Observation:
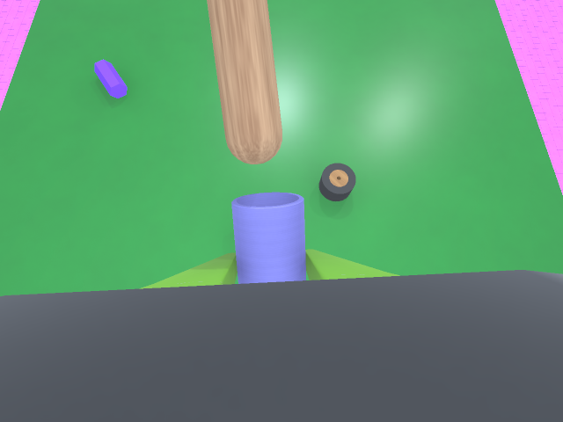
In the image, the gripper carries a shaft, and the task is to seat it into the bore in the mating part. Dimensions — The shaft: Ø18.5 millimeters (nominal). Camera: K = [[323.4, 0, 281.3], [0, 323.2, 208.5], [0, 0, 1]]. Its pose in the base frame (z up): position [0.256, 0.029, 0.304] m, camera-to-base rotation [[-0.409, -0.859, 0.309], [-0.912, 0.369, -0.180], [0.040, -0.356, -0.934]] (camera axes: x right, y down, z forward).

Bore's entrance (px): [267, 199]
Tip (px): [257, 163]
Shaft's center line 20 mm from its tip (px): [249, 101]
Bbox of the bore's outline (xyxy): [236, 192, 298, 206]
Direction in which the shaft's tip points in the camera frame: [0.12, 0.99, 0.11]
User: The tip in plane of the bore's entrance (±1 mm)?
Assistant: No
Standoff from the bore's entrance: 11.1 mm
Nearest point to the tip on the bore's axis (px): [265, 164]
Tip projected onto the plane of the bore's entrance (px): [259, 197]
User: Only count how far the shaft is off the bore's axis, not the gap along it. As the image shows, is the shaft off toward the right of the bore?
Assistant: No
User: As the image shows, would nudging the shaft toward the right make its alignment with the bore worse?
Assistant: No
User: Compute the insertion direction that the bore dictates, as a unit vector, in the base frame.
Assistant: [-0.78, 0.27, -0.57]
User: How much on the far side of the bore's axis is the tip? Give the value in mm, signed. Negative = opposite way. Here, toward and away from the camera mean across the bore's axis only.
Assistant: 3.8
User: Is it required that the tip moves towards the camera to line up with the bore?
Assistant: Yes
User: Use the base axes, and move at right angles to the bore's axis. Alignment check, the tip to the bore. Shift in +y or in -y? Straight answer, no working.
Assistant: -y
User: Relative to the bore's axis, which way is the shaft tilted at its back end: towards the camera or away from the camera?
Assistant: Away
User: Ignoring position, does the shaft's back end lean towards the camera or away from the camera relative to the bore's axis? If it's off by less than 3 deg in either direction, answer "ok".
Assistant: Away
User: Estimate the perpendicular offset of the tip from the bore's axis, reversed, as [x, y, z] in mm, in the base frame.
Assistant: [-2.9, -1.6, 3.2]
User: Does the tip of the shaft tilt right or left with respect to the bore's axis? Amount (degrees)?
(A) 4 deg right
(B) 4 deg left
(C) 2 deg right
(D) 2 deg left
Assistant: A
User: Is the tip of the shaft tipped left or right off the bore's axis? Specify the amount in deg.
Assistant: 4 deg right
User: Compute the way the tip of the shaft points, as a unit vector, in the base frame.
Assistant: [-0.86, 0.24, -0.44]
